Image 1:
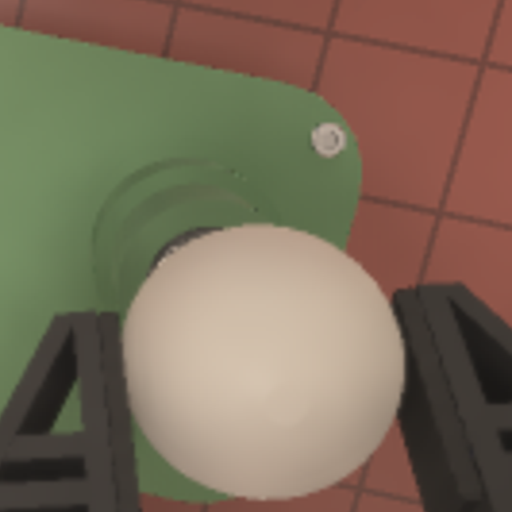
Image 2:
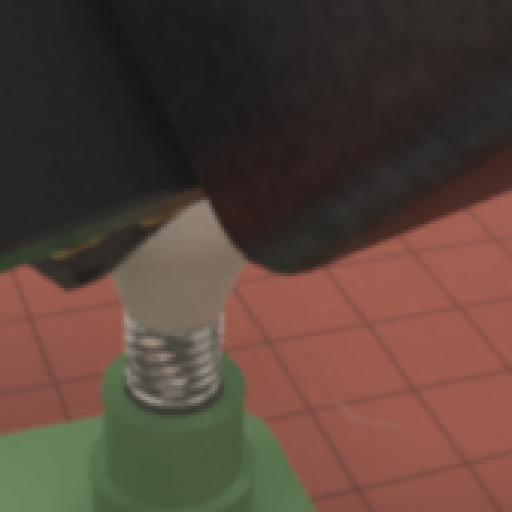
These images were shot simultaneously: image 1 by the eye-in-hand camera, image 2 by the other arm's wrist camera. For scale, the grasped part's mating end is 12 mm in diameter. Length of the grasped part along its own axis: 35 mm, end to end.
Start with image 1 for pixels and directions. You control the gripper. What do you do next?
It's lined up and straight, so guide it straight in.
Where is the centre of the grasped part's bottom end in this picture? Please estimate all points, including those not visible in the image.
(209, 287)
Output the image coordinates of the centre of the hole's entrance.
(208, 288)
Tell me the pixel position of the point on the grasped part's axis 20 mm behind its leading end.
(245, 342)
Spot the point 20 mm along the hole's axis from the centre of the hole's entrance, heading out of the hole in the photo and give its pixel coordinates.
(243, 342)
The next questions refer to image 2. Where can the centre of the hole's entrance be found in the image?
(174, 383)
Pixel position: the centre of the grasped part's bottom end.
(173, 379)
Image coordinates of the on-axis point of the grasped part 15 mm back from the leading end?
(174, 280)
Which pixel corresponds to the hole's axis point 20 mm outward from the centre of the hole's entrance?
(175, 249)
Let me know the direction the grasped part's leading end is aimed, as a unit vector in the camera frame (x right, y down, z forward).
[0.01, 0.76, 0.65]
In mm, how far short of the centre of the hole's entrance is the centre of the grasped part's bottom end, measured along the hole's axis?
1 mm
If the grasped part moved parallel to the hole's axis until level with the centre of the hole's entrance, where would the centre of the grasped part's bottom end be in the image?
(173, 383)
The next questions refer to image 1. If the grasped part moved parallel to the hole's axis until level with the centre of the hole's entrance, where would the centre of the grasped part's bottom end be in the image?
(208, 286)
